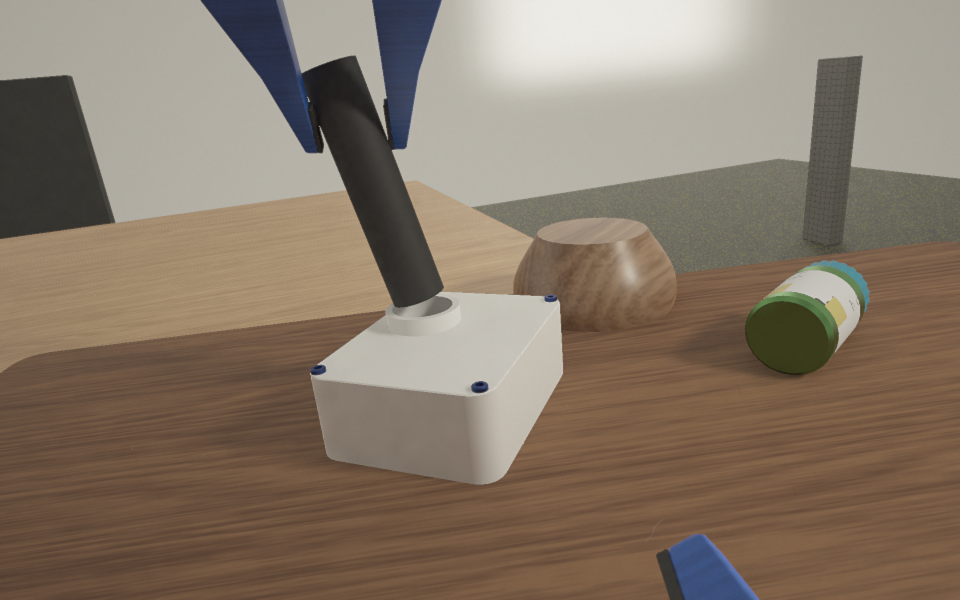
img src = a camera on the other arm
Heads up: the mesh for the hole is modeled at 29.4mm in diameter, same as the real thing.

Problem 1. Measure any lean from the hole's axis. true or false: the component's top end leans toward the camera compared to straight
false
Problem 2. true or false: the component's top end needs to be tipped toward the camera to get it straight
true
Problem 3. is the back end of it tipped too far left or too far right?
left
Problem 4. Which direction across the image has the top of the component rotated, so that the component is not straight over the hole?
Left
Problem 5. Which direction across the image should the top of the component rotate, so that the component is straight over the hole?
Right
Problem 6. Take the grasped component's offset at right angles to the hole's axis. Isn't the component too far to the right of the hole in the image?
No
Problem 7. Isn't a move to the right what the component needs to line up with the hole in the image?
Yes
